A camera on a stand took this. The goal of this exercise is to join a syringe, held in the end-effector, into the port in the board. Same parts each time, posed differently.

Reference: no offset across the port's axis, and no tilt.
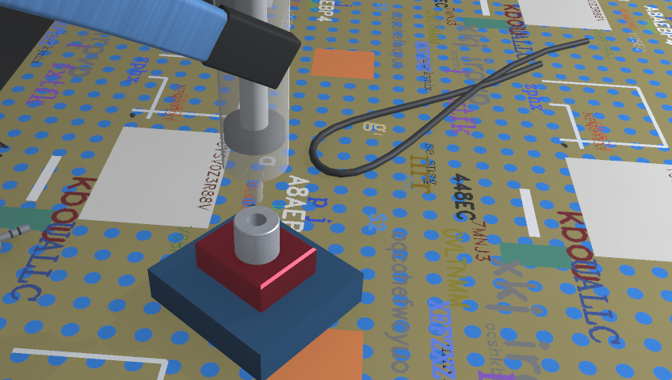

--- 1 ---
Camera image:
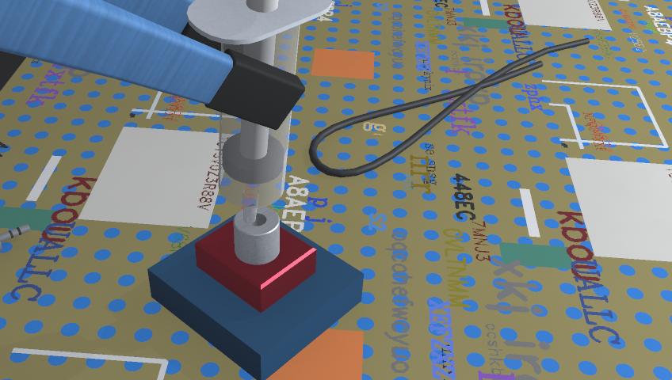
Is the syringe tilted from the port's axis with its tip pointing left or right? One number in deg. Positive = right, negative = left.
-3.6
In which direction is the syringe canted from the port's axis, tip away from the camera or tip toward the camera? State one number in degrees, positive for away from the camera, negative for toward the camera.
5.1
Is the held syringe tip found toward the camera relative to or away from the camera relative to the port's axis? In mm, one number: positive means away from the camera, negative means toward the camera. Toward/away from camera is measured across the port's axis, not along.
-1.1
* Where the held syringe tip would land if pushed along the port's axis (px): (249,221)

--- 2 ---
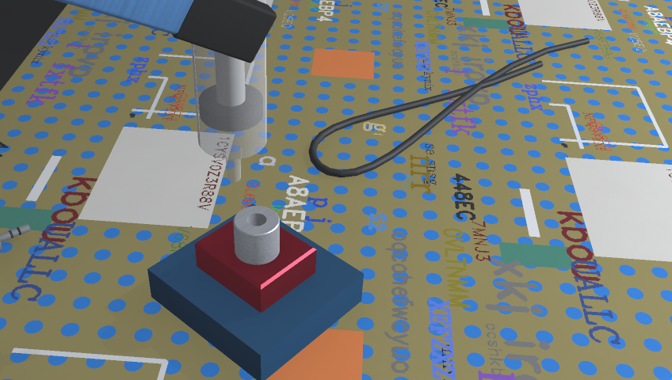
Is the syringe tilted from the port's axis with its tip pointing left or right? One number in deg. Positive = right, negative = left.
-0.2
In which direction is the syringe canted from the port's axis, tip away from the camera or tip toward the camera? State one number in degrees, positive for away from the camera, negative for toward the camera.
0.5
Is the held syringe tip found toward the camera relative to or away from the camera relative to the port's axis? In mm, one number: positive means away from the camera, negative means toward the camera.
-0.3
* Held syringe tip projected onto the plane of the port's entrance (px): (236,220)

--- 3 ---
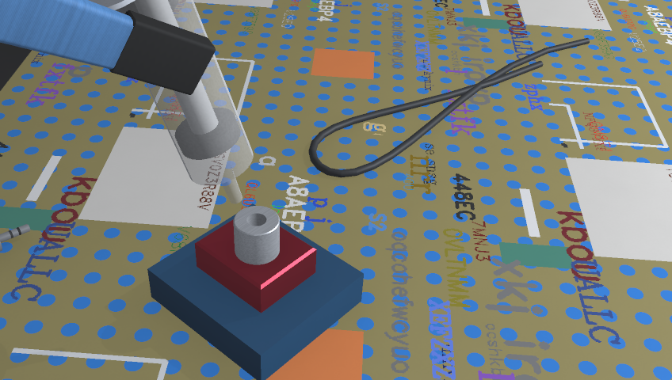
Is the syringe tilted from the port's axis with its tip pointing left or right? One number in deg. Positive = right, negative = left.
16.5
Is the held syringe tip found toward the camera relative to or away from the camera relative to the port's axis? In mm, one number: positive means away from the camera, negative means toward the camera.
-2.8
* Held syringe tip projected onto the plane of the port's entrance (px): (237,225)

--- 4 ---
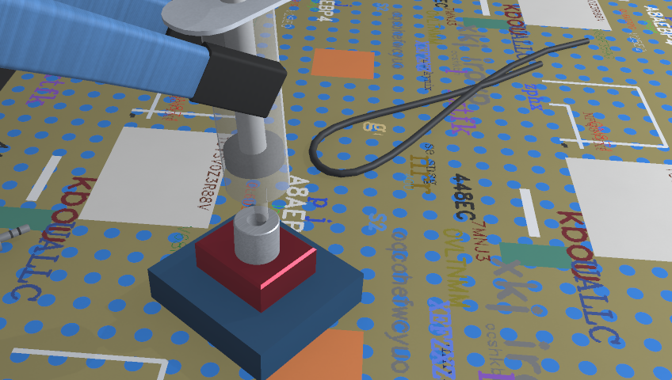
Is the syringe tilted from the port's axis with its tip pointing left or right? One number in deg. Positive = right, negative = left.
4.6
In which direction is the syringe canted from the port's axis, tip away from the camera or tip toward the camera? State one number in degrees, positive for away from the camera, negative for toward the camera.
1.6
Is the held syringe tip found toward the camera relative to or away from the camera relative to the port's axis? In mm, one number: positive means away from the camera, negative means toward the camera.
0.5
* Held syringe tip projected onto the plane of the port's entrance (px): (262,218)

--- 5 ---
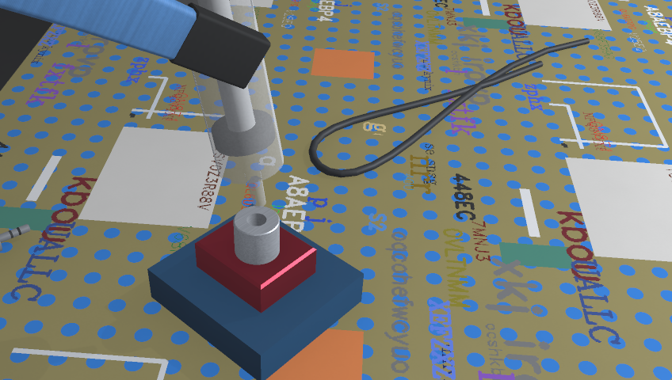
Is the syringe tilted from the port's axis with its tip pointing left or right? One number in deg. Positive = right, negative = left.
9.6
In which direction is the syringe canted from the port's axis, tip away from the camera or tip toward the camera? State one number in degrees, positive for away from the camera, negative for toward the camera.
-3.9
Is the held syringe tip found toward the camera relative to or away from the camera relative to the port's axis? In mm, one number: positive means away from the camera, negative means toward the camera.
-3.3
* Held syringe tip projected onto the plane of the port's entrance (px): (260,225)
